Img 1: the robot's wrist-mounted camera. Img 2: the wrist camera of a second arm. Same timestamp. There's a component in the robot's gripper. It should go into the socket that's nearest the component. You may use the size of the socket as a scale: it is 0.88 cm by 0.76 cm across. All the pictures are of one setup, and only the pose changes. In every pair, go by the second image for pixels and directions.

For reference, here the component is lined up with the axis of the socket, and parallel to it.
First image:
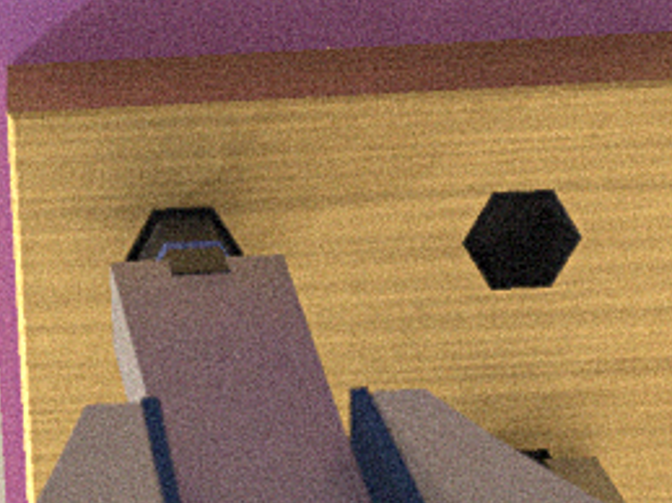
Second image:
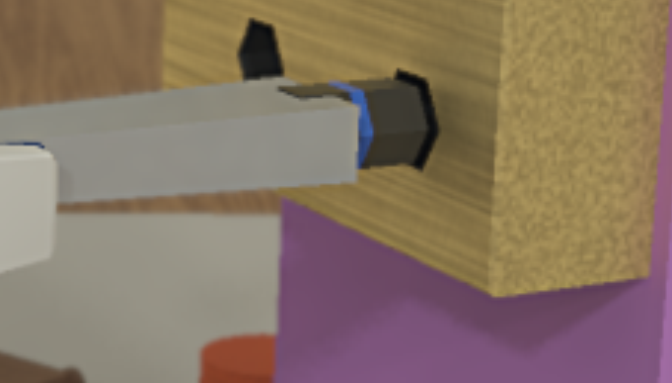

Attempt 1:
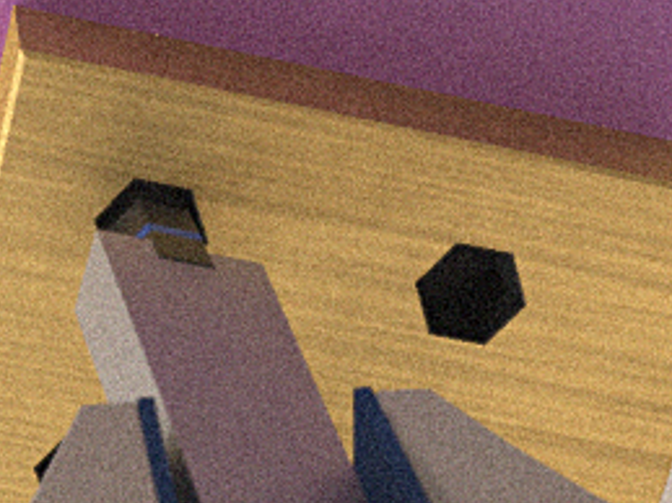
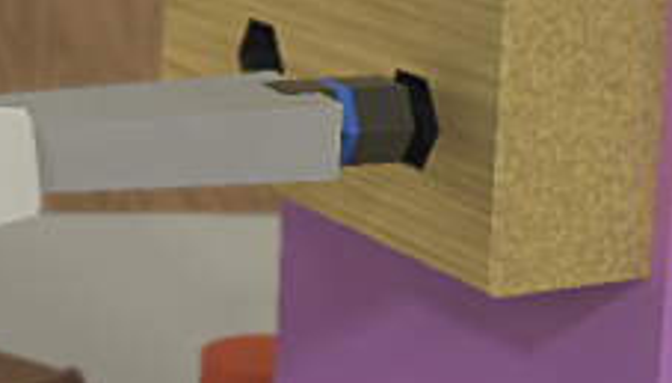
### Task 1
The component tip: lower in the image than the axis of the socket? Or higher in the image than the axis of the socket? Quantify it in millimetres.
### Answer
0 mm

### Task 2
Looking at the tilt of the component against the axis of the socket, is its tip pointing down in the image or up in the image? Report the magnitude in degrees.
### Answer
down, 1.3°

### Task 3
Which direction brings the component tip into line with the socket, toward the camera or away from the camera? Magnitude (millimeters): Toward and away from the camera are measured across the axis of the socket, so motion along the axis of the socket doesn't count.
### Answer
0 mm
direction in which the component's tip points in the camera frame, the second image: [0.91, -0.06, 0.40]
